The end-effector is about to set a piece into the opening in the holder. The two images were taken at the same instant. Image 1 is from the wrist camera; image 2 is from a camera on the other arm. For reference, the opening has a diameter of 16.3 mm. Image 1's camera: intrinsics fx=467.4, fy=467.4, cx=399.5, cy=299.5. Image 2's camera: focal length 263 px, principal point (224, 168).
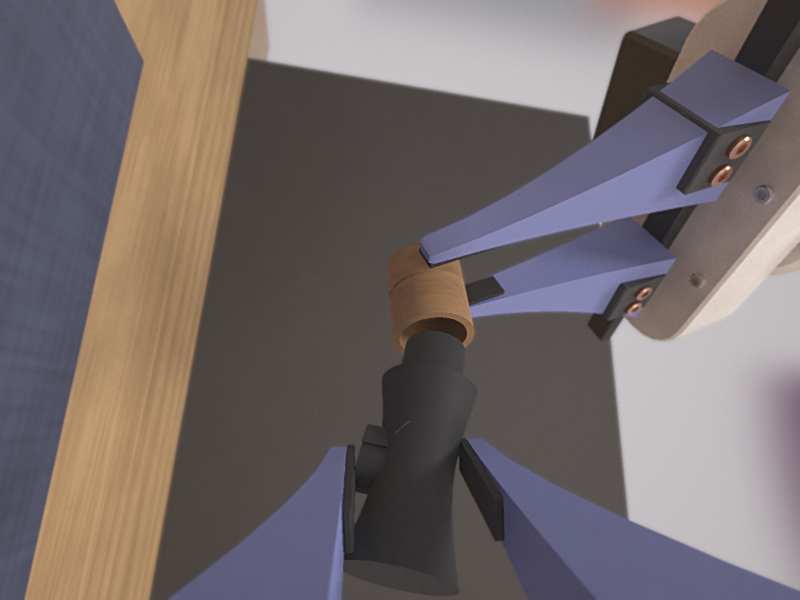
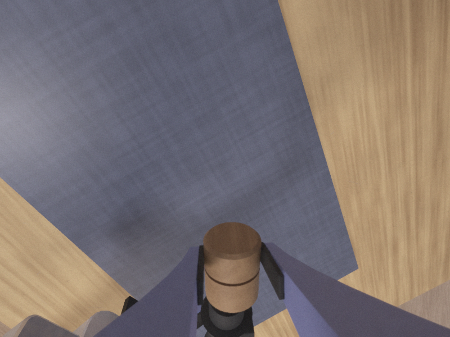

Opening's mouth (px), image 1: (433, 337)
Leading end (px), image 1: (436, 348)
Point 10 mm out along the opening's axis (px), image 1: (438, 373)
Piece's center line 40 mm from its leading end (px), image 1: (404, 532)
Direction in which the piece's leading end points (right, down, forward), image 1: [0.19, -0.75, 0.63]
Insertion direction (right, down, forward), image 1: [-0.08, -0.77, 0.63]
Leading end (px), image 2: (227, 297)
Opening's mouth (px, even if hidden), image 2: (231, 289)
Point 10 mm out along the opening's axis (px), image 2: (231, 308)
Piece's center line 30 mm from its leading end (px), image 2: (225, 330)
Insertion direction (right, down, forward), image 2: [-0.01, -0.92, -0.39]
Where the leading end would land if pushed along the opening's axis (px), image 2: (227, 289)
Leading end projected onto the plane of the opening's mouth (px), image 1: (433, 333)

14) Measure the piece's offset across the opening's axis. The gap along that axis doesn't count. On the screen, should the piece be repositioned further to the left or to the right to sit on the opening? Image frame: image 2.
It should be repositioned further to the right.

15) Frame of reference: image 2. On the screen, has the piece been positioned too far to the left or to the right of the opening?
It has been positioned too far to the left.

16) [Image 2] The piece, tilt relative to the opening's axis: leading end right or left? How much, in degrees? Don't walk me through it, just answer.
Right, 2°

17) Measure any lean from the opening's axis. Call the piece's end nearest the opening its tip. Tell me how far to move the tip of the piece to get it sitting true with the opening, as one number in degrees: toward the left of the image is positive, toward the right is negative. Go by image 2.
2°

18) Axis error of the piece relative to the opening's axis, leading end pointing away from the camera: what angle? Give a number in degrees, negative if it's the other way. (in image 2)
-15

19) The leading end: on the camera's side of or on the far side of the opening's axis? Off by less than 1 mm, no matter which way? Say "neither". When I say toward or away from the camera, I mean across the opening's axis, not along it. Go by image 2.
neither
